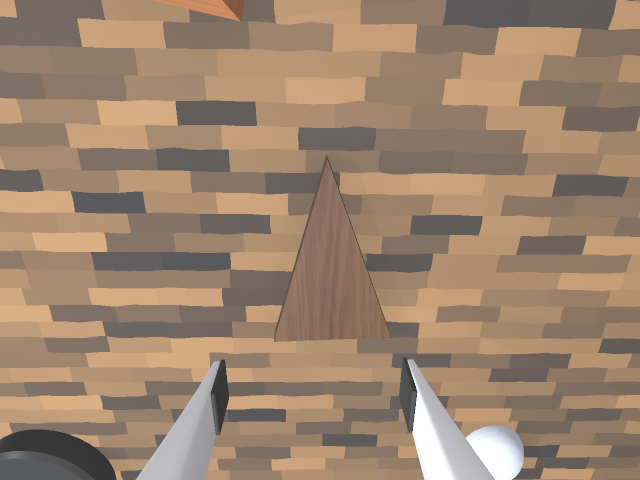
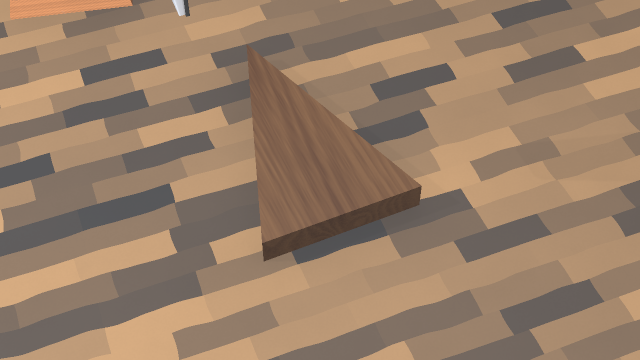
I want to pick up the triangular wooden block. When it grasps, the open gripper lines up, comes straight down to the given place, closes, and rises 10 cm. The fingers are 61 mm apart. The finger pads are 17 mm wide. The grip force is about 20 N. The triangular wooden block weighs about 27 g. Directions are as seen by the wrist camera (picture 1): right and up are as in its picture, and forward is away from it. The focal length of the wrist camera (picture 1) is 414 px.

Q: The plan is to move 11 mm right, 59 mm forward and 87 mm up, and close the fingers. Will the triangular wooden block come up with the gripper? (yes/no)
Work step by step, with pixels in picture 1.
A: Open fingertips: [276, 162] and [399, 162]
Their height above the table: 8 mm
Way in: clear.
The fingers overlap it by 5 mm from their tips.
Width at the pads: 6 mm
Once gripped, the pads press on it about 20° from head-on.
Weight: about 27 g
Center of mass: [330, 281], 64 mm horizontally from the middle of where it's gripped
The pads can hold that.
Answer: yes

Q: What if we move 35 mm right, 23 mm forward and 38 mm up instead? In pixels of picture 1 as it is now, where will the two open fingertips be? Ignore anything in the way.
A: [325, 266] and [475, 265]

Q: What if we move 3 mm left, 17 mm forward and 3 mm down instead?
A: [228, 371] and [383, 369]

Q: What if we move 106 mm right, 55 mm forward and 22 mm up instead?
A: [470, 296] and [595, 295]

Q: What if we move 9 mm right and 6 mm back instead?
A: [248, 384] and [429, 382]
